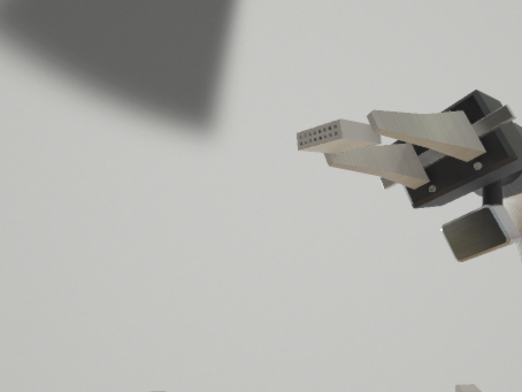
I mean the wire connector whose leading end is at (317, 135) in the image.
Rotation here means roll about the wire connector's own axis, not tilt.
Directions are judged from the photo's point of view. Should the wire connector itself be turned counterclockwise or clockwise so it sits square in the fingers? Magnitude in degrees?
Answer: counterclockwise, 19°
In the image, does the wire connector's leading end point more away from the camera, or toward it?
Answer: toward
